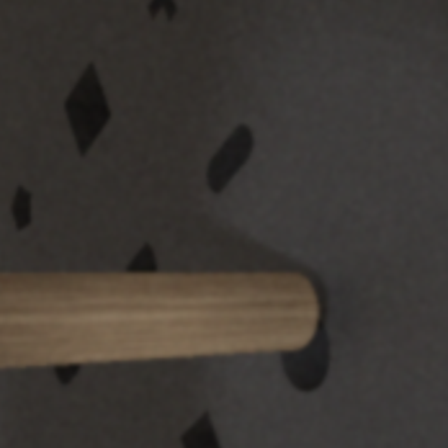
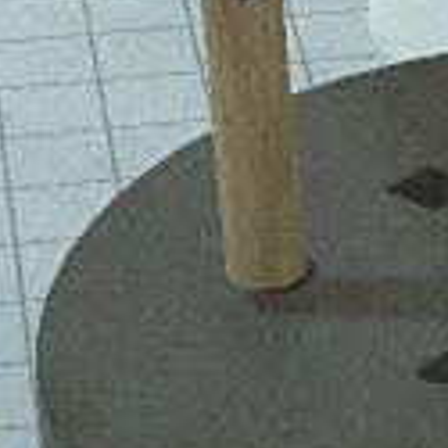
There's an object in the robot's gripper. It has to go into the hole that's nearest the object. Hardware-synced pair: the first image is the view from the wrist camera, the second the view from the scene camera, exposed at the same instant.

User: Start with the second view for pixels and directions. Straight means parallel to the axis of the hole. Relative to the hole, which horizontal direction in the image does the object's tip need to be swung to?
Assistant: Left
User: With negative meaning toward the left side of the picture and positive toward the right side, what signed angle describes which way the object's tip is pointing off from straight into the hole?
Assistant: +2°
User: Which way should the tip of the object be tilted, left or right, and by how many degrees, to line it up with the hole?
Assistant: Left, 2 degrees
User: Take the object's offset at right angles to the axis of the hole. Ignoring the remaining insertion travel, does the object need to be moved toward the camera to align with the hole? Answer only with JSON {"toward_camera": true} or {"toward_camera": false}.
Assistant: {"toward_camera": false}
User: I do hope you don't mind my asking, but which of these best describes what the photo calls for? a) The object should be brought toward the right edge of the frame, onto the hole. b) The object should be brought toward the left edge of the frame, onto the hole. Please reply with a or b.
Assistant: a
